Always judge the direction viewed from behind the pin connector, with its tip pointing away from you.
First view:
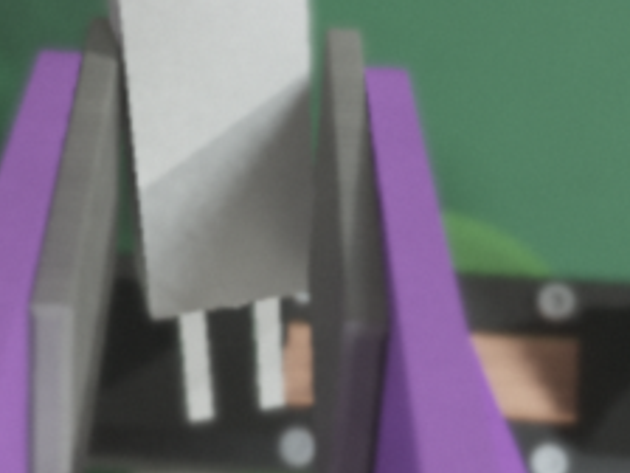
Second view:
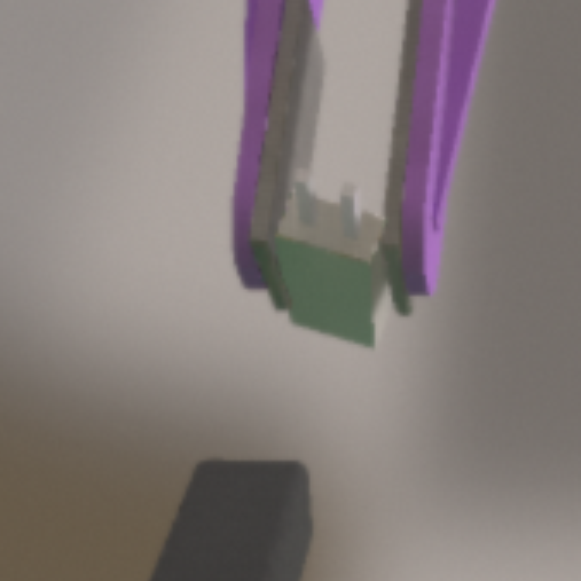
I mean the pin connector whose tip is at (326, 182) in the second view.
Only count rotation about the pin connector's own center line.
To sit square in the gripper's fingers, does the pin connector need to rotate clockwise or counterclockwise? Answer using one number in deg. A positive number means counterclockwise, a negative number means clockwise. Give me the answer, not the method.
-13
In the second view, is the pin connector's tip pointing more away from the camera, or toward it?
Toward
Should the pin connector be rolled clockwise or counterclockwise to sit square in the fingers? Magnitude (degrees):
13° clockwise
